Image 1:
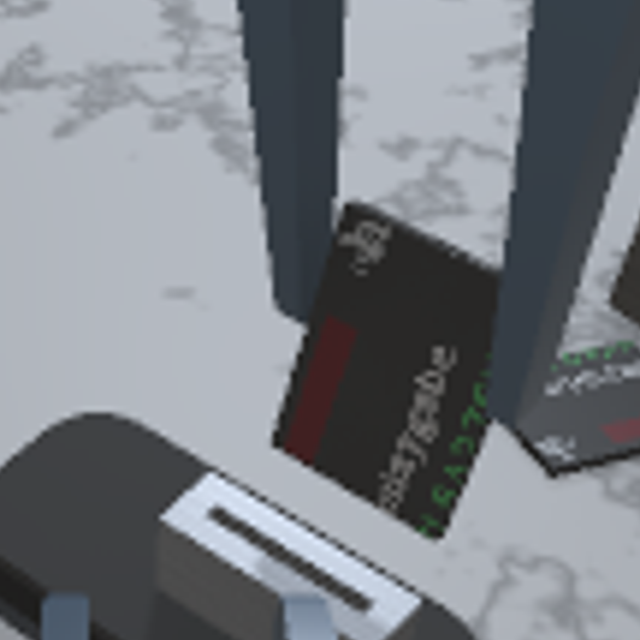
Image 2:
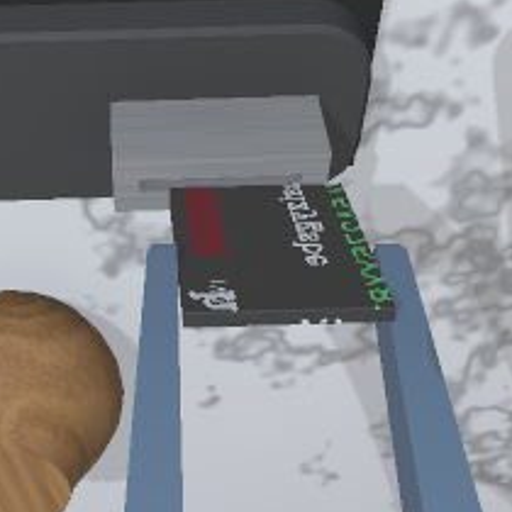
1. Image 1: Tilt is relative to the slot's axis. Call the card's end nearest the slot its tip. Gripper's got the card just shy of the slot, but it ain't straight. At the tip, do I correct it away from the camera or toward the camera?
Away
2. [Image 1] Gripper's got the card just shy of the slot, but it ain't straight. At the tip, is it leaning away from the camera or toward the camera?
Toward
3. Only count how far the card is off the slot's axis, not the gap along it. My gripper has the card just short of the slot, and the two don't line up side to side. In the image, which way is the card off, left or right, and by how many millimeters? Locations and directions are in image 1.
Right, 6.5 mm
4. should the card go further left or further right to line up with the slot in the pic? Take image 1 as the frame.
further left
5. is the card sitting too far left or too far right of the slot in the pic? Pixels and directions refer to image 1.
too far right
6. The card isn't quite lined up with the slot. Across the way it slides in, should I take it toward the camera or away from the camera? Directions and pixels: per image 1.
toward
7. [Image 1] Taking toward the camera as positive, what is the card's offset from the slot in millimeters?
-4.2 mm
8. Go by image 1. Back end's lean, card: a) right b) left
a
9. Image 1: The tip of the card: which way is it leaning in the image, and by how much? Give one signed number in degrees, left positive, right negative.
8°
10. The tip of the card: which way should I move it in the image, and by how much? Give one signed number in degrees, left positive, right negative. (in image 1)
-8°
